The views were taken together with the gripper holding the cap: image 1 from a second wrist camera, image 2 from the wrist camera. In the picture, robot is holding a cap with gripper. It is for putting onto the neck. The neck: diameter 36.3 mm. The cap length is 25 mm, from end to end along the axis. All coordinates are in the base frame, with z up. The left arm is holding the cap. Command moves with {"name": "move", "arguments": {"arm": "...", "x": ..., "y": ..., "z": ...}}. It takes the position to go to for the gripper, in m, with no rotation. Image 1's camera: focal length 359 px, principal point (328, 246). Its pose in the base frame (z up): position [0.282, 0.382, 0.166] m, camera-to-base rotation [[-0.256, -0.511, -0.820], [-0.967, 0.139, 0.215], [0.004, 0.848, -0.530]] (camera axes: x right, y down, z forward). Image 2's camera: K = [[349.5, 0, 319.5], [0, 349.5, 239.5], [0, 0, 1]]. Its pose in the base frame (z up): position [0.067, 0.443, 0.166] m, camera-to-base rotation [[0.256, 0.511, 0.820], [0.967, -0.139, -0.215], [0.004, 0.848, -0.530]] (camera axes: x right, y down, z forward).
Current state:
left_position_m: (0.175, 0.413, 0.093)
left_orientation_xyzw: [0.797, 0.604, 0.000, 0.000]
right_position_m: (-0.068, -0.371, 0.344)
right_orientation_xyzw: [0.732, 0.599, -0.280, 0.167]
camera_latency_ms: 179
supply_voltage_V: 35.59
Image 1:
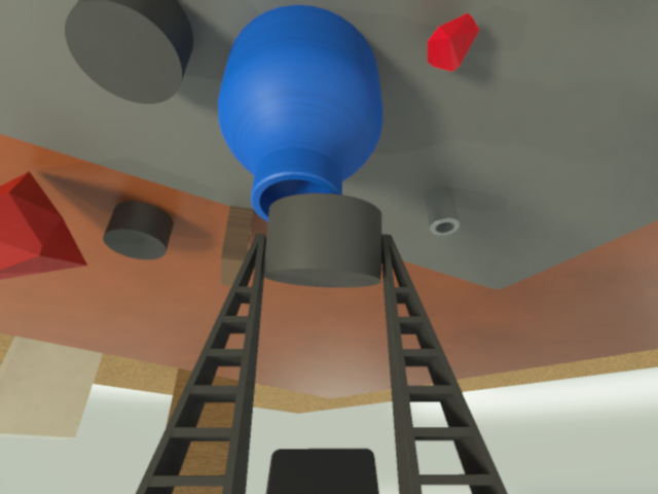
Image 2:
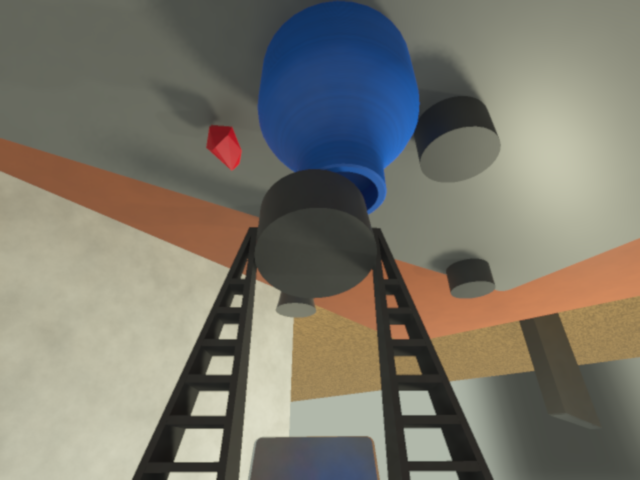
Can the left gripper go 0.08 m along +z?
{"name": "move", "arguments": {"arm": "left", "x": 0.175, "y": 0.413, "z": 0.173}}
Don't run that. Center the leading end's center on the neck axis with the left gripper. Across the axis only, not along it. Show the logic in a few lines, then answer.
Now at (0.175, 0.413, 0.093)
Move by (0.000, 0.012, 0.000)
x: 0.175 + 0.000 = 0.175
y: 0.413 + 0.012 = 0.425
z: 0.093 + 0.000 = 0.093
=> {"name": "move", "arguments": {"arm": "left", "x": 0.175, "y": 0.425, "z": 0.093}}
